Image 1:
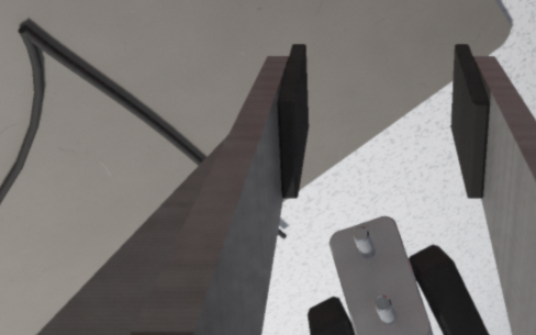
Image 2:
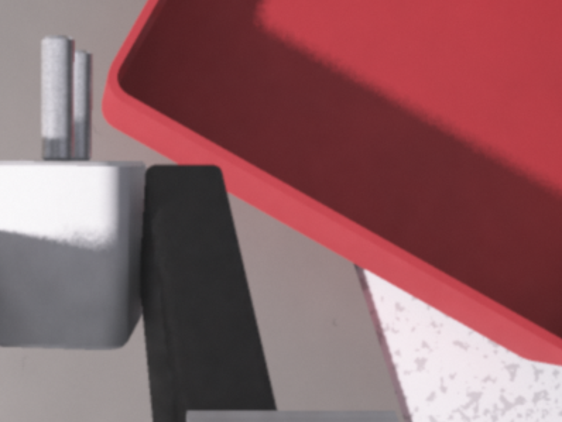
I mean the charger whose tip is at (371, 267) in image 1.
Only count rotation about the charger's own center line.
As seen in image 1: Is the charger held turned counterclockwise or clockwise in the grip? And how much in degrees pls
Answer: clockwise, 9°
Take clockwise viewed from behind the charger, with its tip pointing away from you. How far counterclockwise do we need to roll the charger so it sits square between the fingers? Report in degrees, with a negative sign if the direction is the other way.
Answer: -9
